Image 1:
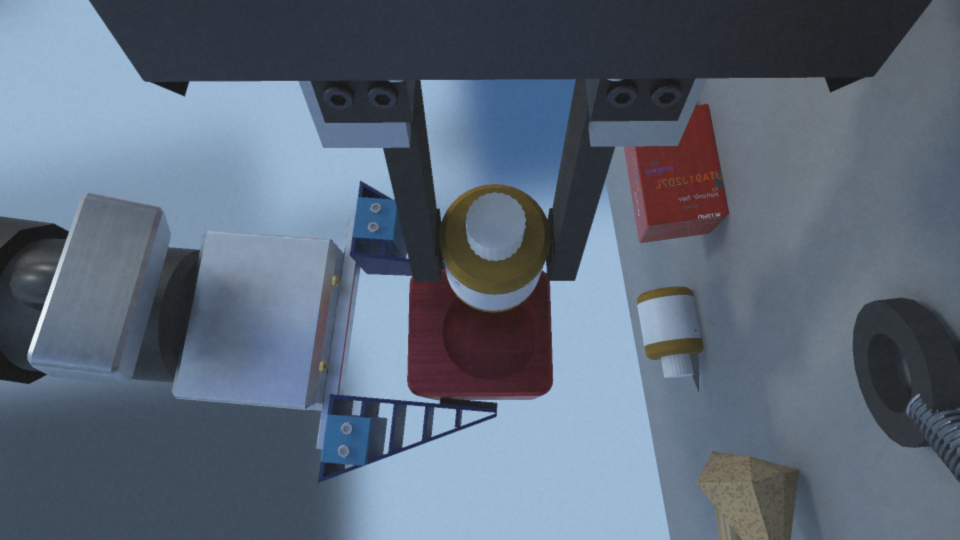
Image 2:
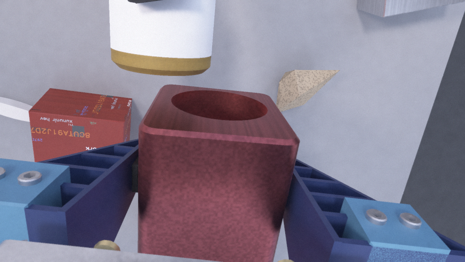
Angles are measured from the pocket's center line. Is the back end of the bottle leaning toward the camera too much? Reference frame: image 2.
No
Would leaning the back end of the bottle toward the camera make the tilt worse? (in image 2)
No
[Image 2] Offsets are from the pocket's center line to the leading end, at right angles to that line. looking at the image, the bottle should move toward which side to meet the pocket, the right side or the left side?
the right side
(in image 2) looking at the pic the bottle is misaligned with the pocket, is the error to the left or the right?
to the left
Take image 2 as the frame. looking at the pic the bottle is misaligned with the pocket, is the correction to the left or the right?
to the right
